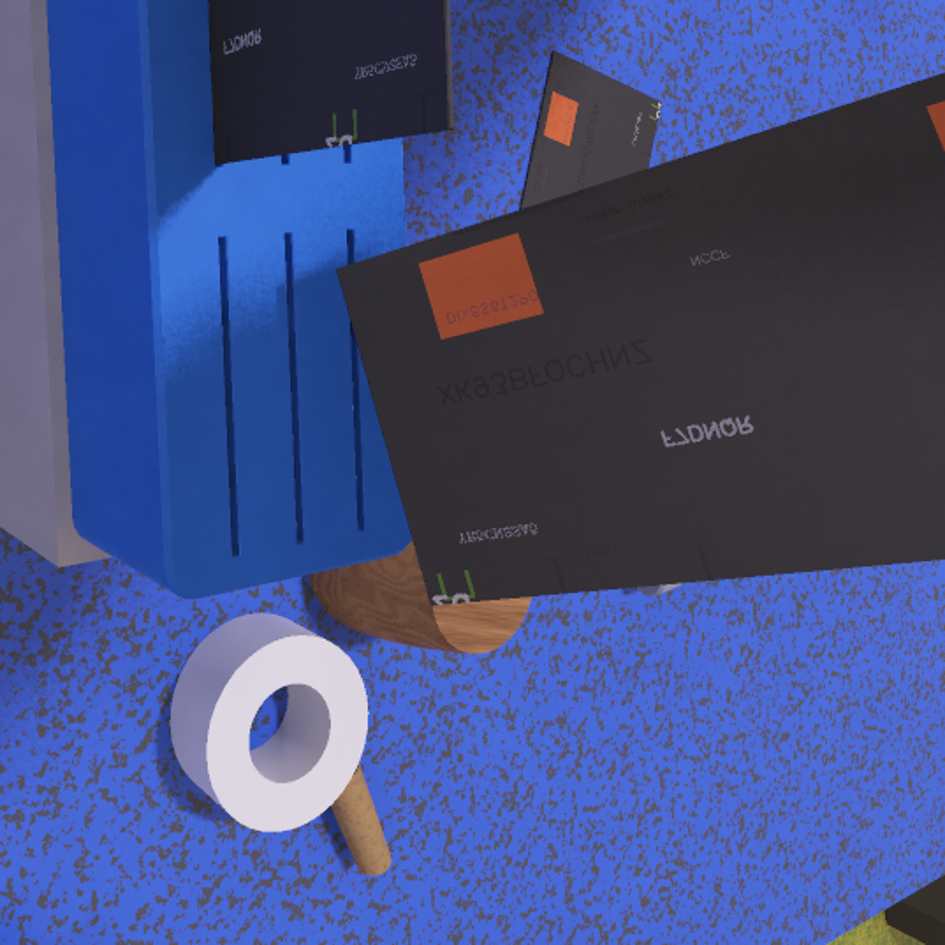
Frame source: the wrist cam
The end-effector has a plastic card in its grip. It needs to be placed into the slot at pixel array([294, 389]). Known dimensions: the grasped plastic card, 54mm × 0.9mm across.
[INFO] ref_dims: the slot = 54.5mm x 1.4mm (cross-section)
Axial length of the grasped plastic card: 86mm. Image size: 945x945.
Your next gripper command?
Swing the plastic card's tail end 23 deg toward the bottom of the picture and 22 deg toward the viewer, pivoting on its tip. Shift the plastic card 3.9 mm toward the top of the picture and 3.6 mm toward the viewer. Then slide it straight in.
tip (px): (382, 431)
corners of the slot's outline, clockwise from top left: (285, 238), (292, 238), (304, 537), (297, 538)
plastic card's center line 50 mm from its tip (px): (746, 356)
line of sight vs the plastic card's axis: 66 deg
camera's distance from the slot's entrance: 18.5 cm
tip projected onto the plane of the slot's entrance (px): (307, 414)
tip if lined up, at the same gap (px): (369, 404)
